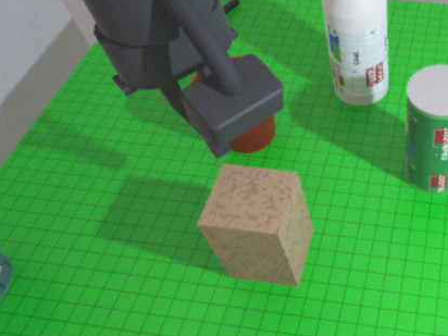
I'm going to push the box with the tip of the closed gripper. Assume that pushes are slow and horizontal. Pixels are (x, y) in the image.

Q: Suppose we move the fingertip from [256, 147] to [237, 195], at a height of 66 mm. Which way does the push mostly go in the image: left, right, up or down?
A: down

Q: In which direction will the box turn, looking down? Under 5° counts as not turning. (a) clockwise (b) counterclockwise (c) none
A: b
